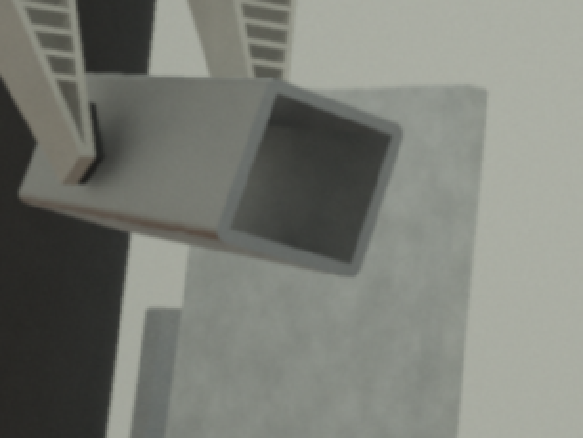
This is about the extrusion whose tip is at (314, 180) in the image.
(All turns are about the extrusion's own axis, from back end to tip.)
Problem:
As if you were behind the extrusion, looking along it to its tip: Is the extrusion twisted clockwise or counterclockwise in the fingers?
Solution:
counterclockwise
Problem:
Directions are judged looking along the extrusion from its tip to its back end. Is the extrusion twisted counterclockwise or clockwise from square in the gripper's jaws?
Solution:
clockwise
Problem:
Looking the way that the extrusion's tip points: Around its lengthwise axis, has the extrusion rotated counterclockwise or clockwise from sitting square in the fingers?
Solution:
counterclockwise
